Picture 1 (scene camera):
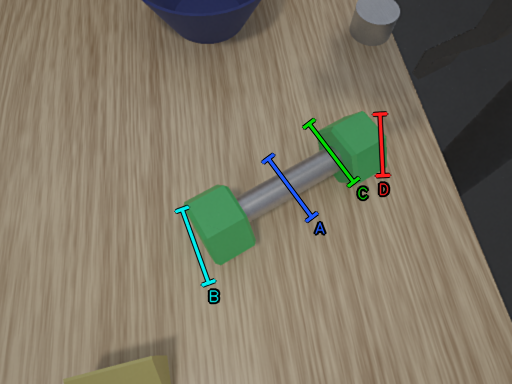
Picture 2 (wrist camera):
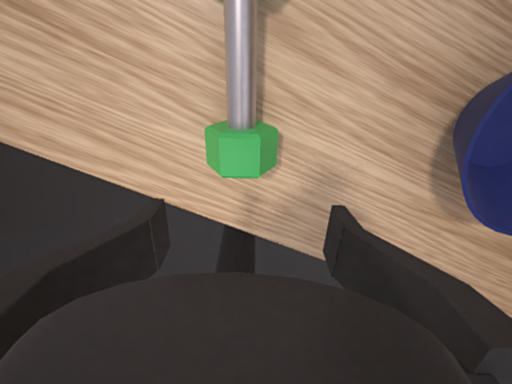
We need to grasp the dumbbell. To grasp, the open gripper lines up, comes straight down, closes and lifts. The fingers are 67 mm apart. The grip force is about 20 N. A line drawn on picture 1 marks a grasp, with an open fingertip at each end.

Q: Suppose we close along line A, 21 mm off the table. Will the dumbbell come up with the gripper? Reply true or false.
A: true
